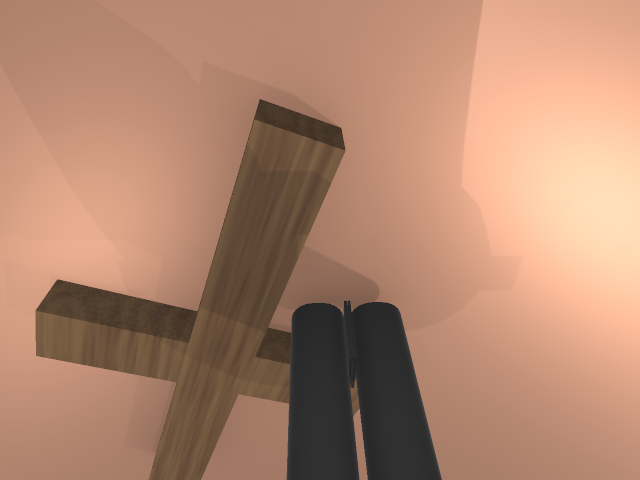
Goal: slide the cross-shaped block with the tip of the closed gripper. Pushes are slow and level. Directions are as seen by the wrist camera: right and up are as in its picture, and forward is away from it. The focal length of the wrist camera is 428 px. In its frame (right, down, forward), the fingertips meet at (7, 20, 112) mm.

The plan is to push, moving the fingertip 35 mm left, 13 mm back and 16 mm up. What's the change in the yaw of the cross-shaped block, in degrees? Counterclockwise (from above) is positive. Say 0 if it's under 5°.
28
